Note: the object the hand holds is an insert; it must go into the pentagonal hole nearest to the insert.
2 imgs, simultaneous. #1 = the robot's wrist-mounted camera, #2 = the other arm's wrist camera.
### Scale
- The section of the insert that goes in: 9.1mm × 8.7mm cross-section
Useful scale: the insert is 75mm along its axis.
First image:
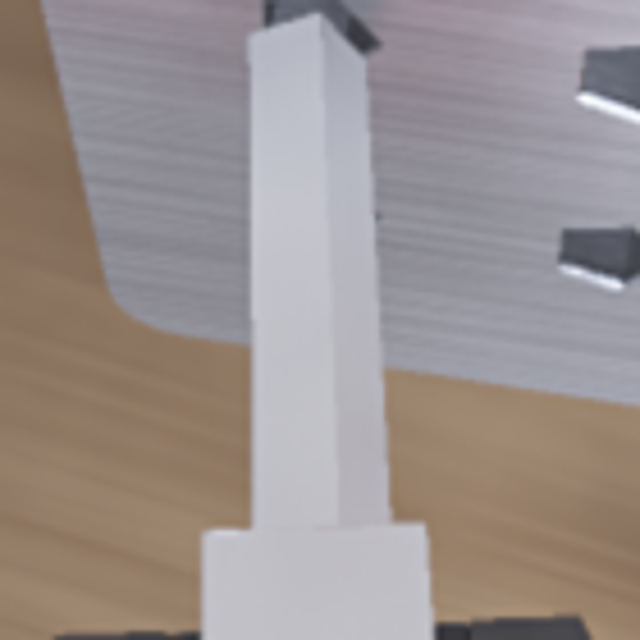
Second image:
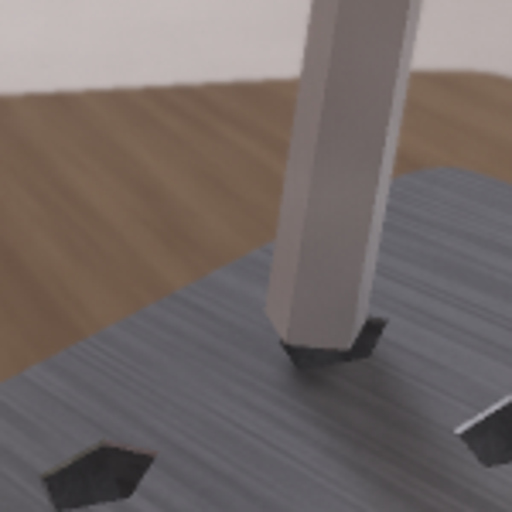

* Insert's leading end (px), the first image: [302, 60]
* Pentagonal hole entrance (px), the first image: [315, 35]
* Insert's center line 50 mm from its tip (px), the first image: [317, 561]
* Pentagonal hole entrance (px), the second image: [333, 339]
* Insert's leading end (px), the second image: [315, 327]
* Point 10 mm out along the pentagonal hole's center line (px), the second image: [310, 242]
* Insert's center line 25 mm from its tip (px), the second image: [357, 69]
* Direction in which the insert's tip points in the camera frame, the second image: [-0.18, 0.89, 0.42]
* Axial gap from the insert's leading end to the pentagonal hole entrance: 1.6 mm
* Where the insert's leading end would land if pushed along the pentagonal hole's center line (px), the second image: [319, 342]
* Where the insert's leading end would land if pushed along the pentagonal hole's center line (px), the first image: [306, 43]
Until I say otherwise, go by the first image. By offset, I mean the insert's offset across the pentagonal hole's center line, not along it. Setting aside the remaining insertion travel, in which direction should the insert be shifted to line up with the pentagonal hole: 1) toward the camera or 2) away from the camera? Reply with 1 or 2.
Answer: 1
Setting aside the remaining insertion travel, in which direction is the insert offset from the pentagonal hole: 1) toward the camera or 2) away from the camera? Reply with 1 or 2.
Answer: 2
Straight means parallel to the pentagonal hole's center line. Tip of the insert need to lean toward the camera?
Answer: Yes
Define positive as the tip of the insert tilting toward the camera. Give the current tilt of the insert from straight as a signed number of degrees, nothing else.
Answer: -18
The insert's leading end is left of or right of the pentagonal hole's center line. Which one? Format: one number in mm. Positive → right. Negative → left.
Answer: -0.5
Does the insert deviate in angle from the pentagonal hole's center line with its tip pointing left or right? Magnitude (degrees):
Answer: Left, 9°
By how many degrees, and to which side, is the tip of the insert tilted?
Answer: 9° to the left
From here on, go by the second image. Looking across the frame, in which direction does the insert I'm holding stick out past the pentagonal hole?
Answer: To the left.
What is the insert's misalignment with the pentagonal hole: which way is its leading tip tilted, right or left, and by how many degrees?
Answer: Left, 20 degrees
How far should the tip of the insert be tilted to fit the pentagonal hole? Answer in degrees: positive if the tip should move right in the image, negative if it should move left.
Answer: +20°
